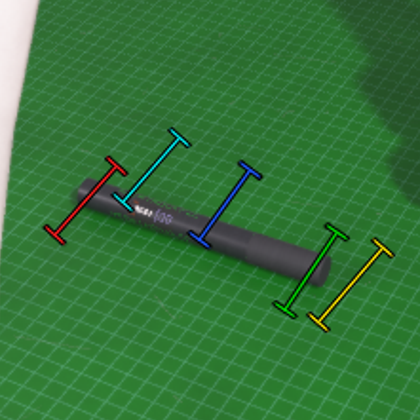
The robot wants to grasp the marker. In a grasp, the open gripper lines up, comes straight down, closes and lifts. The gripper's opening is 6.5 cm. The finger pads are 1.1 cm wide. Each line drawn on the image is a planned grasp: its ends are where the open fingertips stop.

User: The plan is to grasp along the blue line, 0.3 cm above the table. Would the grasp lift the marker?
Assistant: No.
